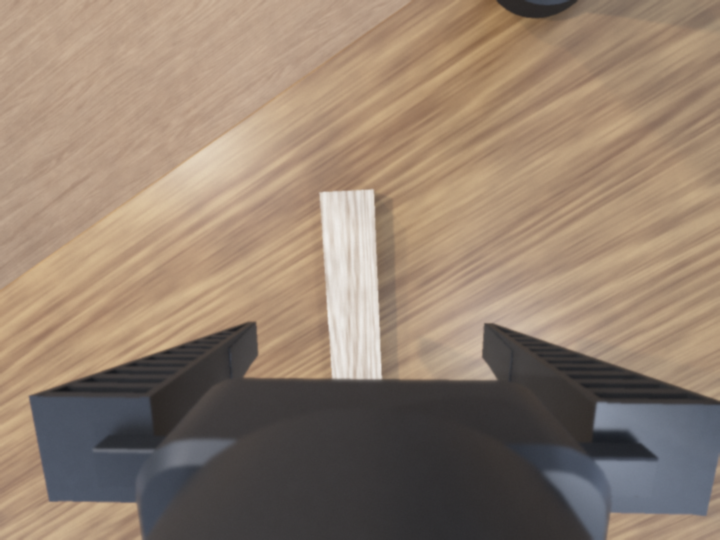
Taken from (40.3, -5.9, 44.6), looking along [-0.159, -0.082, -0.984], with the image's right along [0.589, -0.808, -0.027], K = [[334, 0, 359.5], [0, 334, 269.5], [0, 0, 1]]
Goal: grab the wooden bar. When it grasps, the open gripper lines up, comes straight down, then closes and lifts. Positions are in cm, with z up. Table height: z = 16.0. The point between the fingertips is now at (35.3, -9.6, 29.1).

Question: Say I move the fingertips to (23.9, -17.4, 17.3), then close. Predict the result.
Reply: It's held firmly, and lifts cleanly.

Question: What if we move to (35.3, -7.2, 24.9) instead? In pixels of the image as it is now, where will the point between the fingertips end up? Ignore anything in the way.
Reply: (337, 290)

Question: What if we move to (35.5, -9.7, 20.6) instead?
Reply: (372, 293)

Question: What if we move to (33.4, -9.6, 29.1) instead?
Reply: (346, 367)

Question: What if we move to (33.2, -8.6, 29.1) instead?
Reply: (328, 360)
